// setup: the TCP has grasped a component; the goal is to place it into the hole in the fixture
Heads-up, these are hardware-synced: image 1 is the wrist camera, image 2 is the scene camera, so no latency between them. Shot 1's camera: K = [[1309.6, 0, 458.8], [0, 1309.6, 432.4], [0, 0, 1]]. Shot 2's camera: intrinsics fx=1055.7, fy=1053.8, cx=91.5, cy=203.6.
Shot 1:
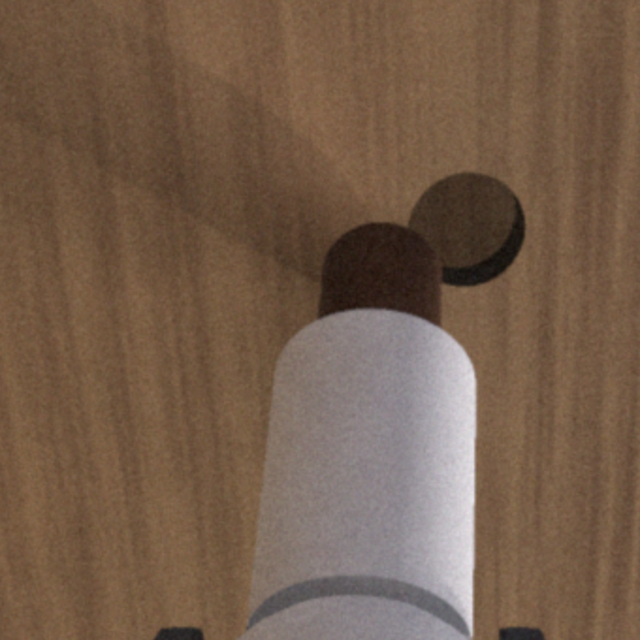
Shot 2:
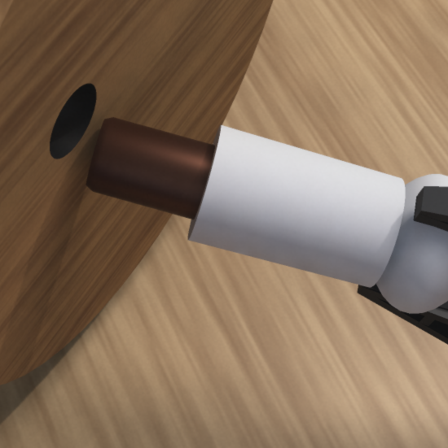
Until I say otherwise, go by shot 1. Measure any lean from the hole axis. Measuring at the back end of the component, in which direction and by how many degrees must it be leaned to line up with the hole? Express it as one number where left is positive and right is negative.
-14.0°

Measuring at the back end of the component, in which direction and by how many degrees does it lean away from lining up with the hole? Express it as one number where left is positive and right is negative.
+14.0°

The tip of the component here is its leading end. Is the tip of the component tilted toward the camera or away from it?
toward

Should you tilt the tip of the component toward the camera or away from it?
away
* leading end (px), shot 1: (382, 264)
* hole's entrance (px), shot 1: (466, 230)
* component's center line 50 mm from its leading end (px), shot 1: (363, 571)
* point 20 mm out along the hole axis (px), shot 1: (493, 285)
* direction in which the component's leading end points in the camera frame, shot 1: [0.00, -0.73, 0.69]
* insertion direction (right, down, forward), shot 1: [-0.15, -0.46, 0.88]
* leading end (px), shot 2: (95, 152)
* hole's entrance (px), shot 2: (73, 121)
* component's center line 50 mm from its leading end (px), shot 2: (340, 220)
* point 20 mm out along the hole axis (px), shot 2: (163, 167)
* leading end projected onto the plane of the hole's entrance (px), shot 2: (84, 146)
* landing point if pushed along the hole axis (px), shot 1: (380, 257)

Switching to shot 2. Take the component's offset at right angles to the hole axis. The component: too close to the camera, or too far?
Too far

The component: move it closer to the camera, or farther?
Closer

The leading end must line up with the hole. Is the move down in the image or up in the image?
up

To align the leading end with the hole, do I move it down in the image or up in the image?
up
